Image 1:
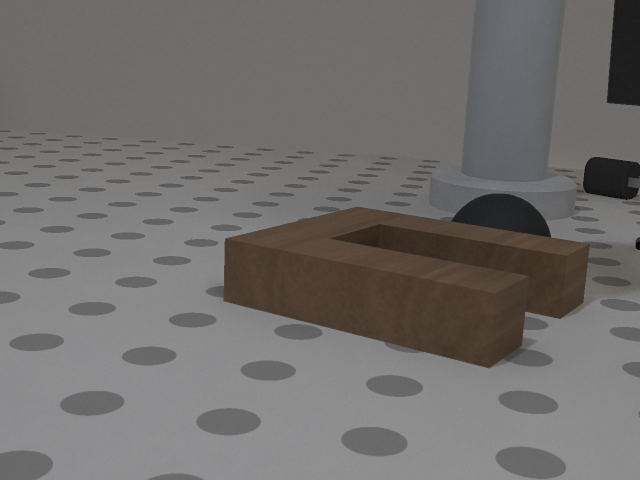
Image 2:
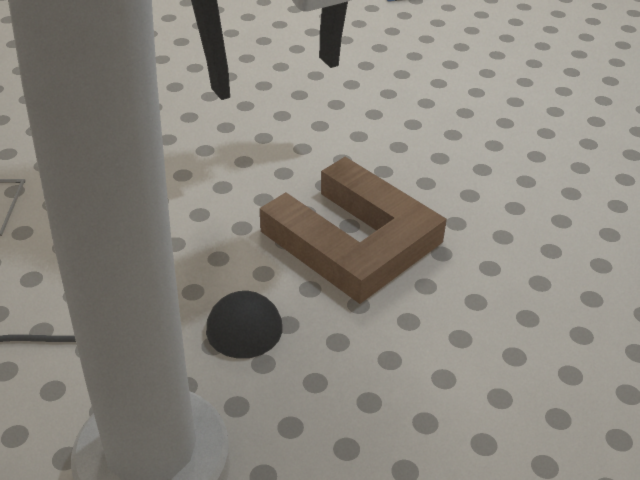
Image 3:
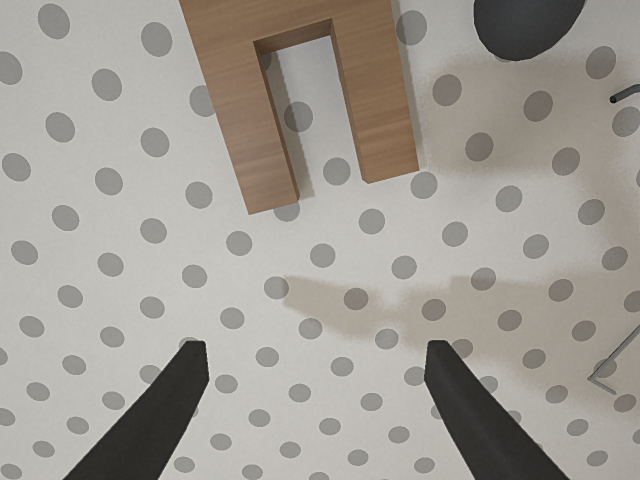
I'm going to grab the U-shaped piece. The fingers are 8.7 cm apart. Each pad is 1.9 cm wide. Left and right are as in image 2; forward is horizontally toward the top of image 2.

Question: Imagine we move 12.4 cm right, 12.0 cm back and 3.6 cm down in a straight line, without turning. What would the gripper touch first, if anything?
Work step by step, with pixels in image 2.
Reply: Path of the gripper's tip: (276, 76) to (447, 214)
Height above the table: 8.4 cm to 4.8 cm
Nothing is in the way.
Answer: Nothing
